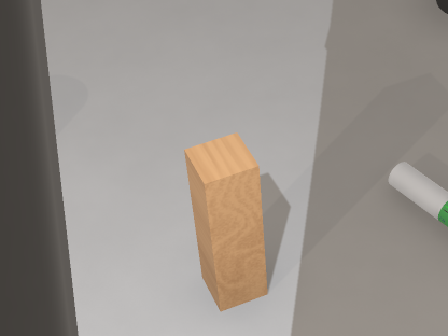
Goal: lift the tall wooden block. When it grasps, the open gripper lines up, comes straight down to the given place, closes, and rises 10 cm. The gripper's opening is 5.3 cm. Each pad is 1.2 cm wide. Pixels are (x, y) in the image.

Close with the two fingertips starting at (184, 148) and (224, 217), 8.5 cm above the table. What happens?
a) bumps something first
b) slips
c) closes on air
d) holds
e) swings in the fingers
d
